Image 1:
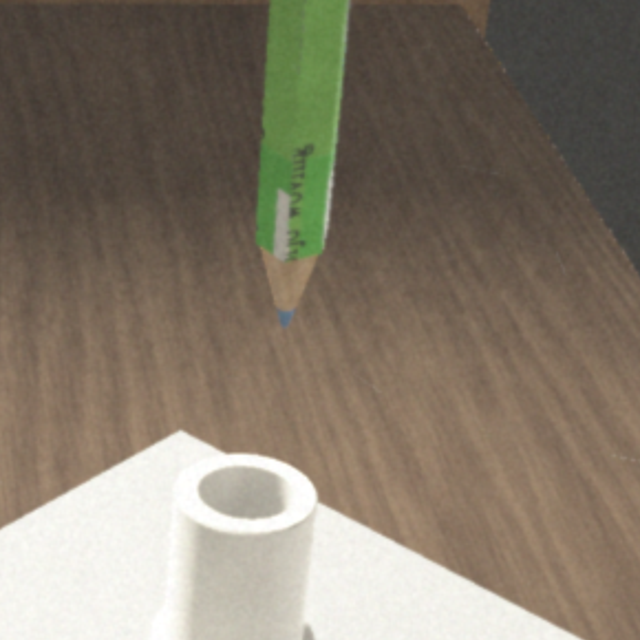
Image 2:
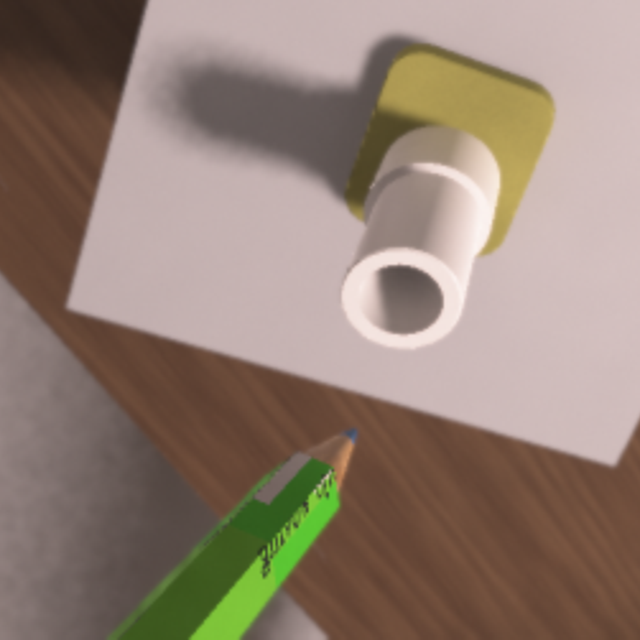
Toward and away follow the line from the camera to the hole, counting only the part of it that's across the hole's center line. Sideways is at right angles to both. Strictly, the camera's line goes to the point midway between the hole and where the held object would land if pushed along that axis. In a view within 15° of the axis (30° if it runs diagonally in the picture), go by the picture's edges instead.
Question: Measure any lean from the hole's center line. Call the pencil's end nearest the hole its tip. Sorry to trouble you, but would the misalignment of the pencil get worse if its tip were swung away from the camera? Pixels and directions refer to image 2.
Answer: Yes
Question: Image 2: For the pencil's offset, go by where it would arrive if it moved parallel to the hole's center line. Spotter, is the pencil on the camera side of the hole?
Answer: No
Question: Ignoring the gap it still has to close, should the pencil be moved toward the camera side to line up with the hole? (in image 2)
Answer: Yes
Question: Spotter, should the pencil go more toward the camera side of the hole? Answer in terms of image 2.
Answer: Yes
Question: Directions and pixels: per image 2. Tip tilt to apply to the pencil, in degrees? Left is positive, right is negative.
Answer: +11°
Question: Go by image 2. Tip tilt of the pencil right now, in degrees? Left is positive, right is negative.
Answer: -11°
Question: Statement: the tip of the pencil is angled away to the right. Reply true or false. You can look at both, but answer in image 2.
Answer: true
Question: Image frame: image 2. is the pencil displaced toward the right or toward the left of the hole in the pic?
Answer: toward the left
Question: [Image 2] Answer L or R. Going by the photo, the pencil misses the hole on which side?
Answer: L
